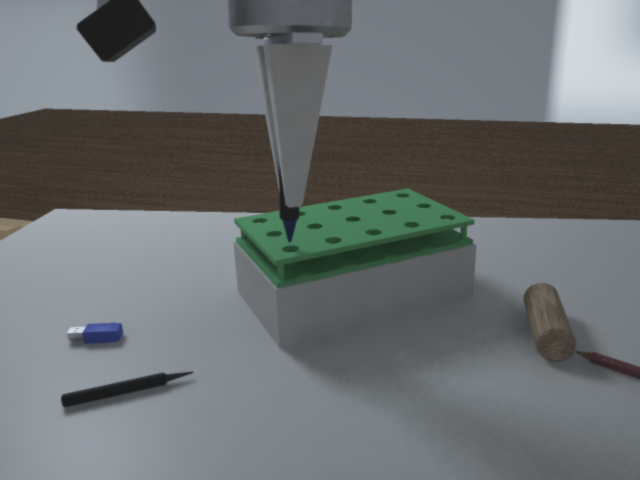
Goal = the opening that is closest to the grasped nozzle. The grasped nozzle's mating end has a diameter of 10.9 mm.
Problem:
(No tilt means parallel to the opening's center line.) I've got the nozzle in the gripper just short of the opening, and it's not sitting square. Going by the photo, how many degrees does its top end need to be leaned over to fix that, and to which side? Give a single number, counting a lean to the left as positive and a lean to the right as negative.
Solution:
3°
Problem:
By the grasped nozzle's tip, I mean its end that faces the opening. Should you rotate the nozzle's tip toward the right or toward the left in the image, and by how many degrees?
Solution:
Toward the right, 3°
